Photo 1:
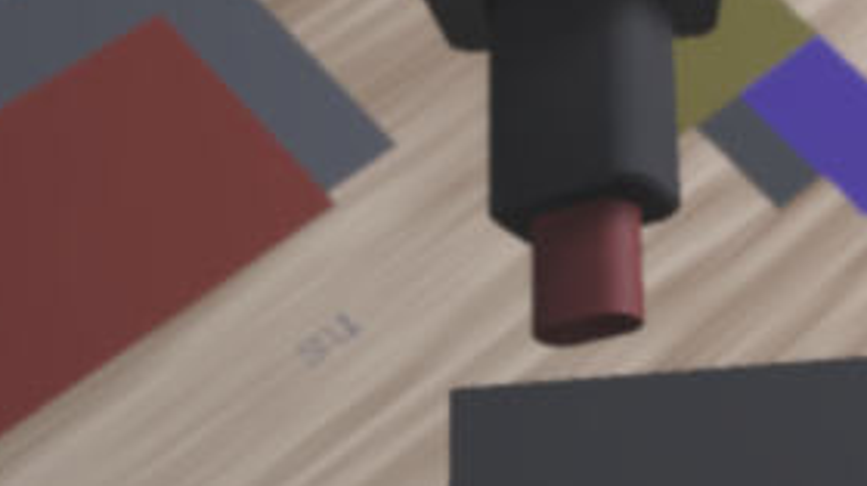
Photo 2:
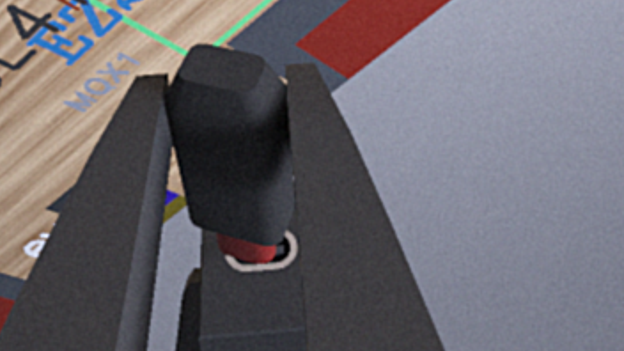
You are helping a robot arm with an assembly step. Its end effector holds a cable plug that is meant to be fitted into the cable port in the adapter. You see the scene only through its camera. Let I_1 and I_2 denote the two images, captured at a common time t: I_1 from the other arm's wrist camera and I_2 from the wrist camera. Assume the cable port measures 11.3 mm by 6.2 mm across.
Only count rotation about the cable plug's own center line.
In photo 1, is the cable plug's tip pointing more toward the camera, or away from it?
Toward

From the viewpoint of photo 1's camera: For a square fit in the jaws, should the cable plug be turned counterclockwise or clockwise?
Clockwise
